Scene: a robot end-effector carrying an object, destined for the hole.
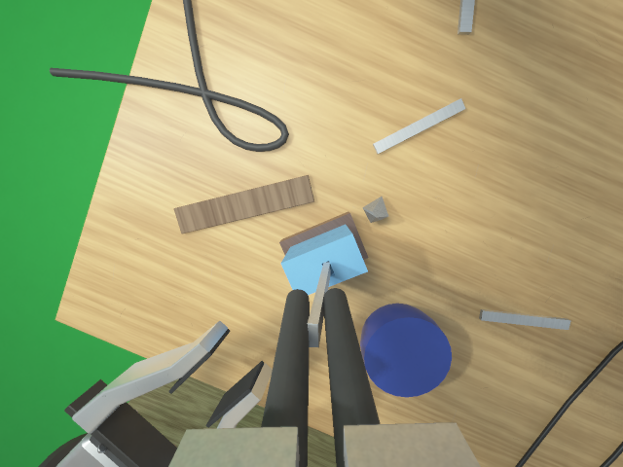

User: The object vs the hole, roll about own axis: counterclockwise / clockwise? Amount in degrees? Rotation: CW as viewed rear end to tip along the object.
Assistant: 21° clockwise

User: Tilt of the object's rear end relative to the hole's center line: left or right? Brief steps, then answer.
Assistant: Tip at (327, 268)
50 mm back along its center line: (319, 304)
If it were straight, that would be at (329, 300)
The difference has a component of 9.6 px left
At about 2.34 px/mm, that's 9.6 / 2.34 = 4.1 mm
Its rear end leans asin(4.1 / 50) = 5° that way, so its tip points right
Answer: left

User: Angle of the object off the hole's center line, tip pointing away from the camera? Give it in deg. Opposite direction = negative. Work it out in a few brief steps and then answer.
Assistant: If it were straight, the object would be seen about 16° from end-on
It's seen about 18° from end-on
Its rear end leans 18 - 16 = 2° farther from the camera, so its tip points closer to the camera
Answer: -2

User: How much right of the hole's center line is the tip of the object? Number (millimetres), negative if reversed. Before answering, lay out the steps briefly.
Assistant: Tip at (327, 268), hole at (328, 269)
Gap along the axis ≈ 4.5 mm
Pushed straight in, it lands at (327, 266)
Its miss has a component of 1.2 px left
Scale that way ≈ 1.61 px/mm
Offset = 1.2 / 1.61 = 0.7 mm
Answer: -0.7

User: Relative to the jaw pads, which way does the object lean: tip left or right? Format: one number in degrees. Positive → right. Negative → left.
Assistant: +7
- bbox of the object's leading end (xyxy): [323, 261, 330, 275]
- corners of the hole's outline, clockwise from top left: (321, 263), (328, 260), (335, 275), (327, 278)
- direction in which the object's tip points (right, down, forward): [0.12, -0.18, 0.98]
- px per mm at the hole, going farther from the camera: 1.6
